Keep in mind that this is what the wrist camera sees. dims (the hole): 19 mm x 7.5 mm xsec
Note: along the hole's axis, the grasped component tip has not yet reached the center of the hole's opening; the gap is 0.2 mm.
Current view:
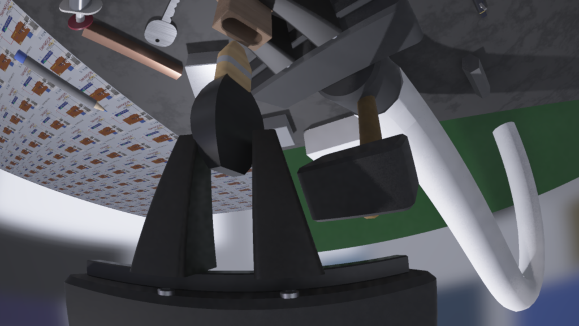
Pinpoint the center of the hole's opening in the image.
(242, 32)

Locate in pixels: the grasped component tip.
(237, 46)

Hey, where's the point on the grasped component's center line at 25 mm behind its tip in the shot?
(232, 93)

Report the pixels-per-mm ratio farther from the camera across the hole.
1.8

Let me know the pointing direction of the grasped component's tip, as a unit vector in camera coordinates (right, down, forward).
[-0.04, -0.95, 0.30]

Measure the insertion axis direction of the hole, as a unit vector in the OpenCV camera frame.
[-0.06, -0.94, 0.33]

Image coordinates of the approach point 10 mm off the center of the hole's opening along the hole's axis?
(241, 48)

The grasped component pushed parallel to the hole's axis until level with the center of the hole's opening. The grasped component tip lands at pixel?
(237, 45)

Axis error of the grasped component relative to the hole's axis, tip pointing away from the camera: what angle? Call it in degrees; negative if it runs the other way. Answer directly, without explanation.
-2

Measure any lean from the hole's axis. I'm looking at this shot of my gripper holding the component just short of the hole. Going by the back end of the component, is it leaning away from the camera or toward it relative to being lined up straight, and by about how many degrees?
Away from the camera, 2°

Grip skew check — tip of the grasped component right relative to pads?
yes

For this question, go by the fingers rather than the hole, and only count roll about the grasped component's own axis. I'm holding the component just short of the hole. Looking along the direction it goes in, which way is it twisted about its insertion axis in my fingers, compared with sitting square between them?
Counterclockwise

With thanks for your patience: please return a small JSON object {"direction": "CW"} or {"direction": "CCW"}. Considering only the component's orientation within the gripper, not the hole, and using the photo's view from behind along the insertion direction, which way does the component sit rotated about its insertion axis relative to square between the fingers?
{"direction": "CCW"}

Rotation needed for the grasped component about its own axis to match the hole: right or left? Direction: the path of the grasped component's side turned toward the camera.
left

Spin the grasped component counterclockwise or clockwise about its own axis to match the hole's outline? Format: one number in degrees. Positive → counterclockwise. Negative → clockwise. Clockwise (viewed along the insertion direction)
16

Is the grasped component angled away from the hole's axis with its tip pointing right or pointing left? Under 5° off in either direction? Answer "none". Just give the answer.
none

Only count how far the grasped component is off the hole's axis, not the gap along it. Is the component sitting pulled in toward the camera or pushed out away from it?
Pushed out away from the camera, 8.0 mm.

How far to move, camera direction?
8.0 mm toward the camera.
